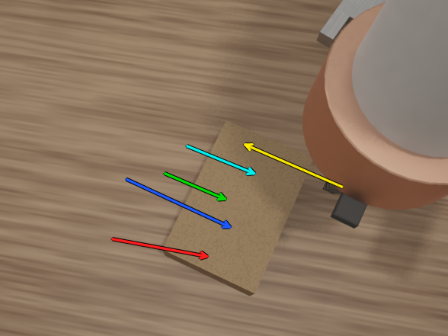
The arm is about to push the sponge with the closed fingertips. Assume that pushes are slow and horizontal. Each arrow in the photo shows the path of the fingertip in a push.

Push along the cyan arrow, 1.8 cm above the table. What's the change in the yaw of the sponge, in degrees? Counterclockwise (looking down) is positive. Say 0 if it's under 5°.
-26
